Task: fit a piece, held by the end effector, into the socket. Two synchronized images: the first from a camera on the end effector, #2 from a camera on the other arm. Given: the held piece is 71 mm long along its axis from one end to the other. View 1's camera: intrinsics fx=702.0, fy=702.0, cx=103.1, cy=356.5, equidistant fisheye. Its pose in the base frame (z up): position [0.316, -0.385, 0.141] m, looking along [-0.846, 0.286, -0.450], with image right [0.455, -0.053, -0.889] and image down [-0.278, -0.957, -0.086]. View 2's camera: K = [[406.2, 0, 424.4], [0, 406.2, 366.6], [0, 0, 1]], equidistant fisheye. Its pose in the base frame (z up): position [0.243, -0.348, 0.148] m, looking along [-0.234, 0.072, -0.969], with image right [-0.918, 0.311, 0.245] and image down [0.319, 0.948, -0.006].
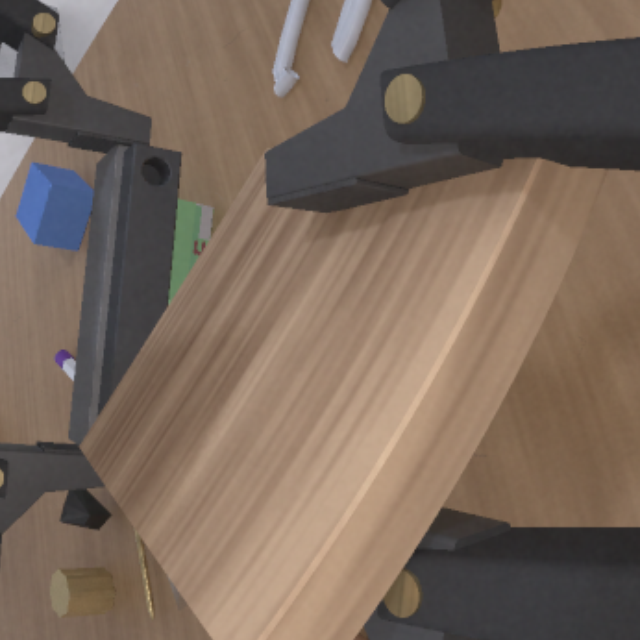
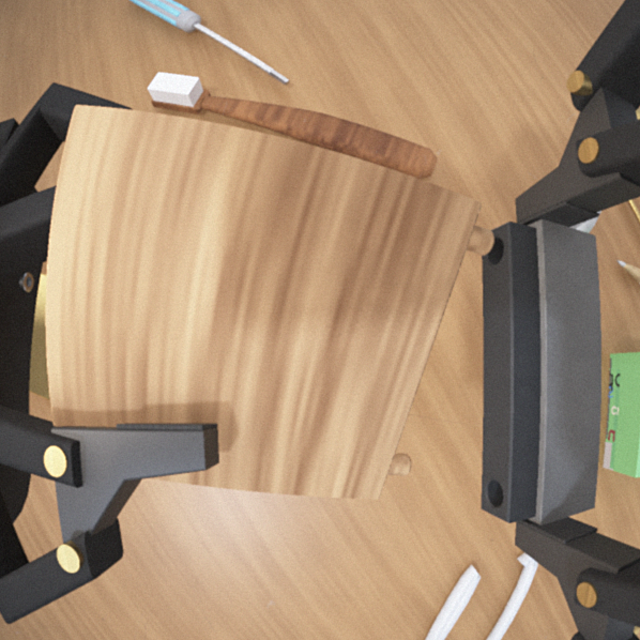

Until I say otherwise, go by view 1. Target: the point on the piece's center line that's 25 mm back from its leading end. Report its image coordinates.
(244, 323)

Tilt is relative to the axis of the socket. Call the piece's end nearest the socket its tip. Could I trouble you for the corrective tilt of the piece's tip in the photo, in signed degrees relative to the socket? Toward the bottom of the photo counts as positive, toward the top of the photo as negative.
+8°

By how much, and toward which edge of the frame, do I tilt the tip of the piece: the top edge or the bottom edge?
8° toward the bottom edge

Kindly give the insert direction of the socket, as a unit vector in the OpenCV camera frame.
[-0.26, -0.02, 0.97]

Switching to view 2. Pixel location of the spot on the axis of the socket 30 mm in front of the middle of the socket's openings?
(340, 374)

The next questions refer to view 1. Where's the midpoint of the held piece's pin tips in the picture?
(184, 305)

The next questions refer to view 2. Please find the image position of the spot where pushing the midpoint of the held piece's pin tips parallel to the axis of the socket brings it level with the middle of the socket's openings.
(482, 364)

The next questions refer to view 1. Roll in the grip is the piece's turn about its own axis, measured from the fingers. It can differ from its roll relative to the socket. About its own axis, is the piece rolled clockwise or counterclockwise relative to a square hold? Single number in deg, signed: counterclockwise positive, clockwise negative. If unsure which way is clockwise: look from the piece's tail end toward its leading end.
-32

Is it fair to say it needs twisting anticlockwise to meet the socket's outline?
Yes

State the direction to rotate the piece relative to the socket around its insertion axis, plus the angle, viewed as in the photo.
counterclockwise, 25°

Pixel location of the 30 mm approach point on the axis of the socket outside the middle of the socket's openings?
(210, 282)

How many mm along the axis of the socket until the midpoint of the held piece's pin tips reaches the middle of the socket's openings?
8.6 mm

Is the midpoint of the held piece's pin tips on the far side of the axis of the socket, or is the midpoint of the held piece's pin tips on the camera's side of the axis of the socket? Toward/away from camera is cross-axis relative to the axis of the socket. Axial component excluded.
far side

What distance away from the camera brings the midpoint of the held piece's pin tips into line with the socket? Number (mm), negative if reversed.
-4.0

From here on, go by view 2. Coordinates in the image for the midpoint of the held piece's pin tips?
(445, 364)

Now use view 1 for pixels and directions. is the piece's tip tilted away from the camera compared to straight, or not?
yes

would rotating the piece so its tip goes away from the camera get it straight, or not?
no

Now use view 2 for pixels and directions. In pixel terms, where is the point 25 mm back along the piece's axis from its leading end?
(315, 340)

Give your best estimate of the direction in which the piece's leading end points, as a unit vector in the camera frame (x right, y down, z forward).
[0.89, 0.15, 0.44]

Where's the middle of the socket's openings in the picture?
(496, 372)

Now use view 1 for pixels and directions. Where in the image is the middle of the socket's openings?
(144, 295)

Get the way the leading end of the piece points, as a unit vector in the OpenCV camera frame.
[-0.23, -0.17, 0.96]

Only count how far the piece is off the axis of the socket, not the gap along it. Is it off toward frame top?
No

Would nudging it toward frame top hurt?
No

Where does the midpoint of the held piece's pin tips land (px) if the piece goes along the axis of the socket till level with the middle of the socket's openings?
(167, 307)

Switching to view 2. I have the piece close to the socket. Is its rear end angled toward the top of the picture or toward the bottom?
Top

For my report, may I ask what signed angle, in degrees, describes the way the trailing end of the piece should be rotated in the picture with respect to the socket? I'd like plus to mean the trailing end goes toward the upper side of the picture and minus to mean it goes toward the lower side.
-9°
